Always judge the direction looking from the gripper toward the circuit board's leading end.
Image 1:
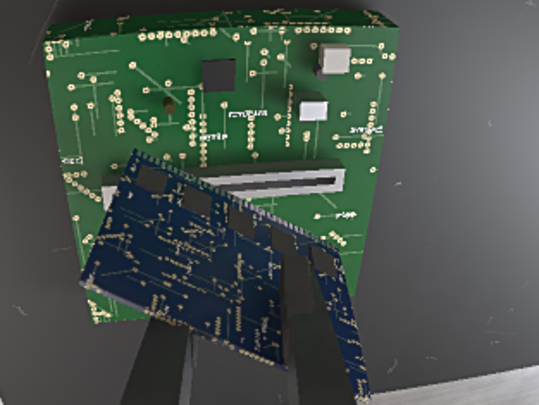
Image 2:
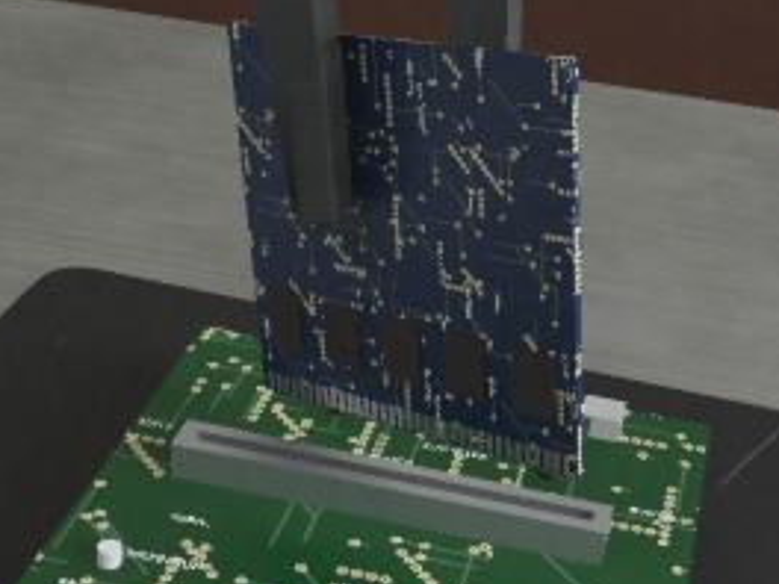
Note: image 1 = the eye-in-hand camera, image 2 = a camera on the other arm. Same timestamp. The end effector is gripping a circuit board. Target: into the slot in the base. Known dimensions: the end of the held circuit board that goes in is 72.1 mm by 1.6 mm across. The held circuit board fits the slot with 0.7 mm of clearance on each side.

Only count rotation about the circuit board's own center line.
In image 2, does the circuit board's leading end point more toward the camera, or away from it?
Away
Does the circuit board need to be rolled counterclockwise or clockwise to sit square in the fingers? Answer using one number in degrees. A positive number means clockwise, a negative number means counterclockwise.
-28
